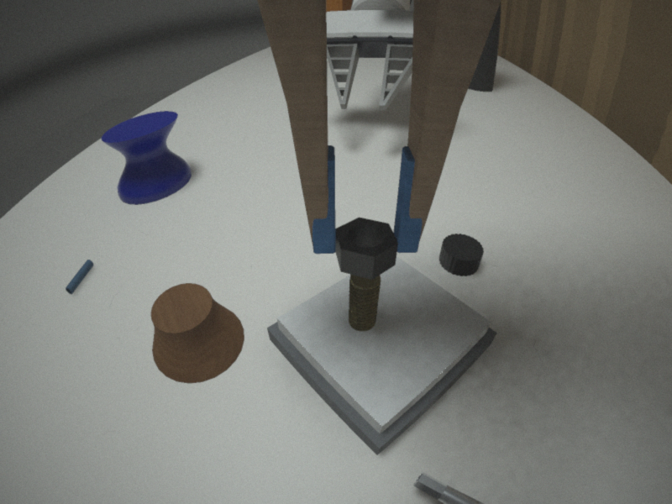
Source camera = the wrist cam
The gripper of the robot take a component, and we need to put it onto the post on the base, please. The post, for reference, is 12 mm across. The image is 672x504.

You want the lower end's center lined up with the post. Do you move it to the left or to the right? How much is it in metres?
Right, 0.001 m
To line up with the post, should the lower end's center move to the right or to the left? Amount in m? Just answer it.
Right, 0.001 m
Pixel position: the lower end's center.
x=364, y=258
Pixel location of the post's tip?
x=365, y=277
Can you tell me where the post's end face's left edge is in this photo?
x=350, y=276
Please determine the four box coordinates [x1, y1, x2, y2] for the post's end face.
[350, 266, 380, 288]
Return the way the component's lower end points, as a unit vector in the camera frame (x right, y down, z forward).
[0.00, 0.76, 0.64]
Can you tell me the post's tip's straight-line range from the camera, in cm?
13.1 cm
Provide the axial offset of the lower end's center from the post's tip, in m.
0.009 m
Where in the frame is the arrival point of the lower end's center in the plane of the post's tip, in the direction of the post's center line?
x=363, y=277
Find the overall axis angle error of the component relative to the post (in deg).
0°
